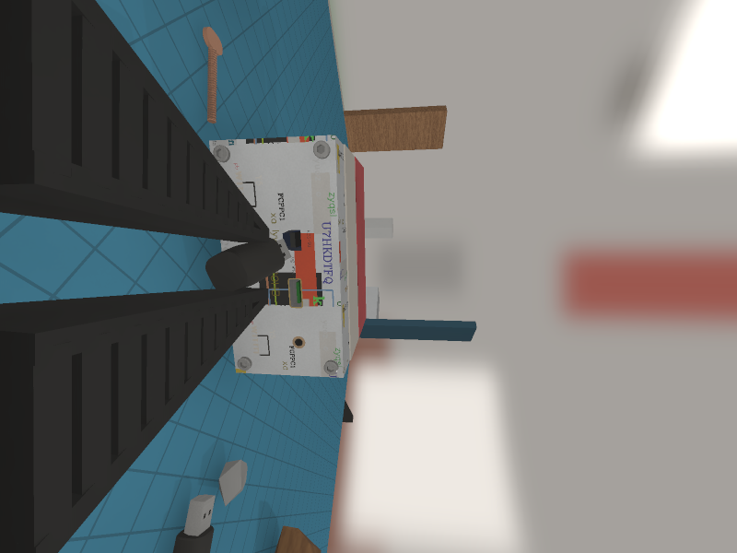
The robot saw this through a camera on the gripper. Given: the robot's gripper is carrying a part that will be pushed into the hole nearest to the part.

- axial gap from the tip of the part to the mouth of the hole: 8.6 mm

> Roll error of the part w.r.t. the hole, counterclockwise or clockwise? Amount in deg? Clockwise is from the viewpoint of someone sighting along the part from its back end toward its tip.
counterclockwise, 20°
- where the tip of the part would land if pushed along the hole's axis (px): (288, 248)

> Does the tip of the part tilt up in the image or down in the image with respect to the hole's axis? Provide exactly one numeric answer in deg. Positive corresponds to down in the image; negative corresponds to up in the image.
-3

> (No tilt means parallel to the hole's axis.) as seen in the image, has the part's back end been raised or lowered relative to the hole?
it's been lowered.

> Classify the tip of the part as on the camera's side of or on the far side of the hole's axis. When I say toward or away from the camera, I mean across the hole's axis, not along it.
far side

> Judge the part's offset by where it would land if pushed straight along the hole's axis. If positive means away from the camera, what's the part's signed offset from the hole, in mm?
+2.8 mm

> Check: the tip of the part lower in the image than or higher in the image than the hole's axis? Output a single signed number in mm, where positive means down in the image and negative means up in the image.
+2.9

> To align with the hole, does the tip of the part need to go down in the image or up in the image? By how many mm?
up, 2.9 mm
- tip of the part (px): (279, 250)
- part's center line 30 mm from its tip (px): (240, 266)
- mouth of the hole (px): (292, 240)
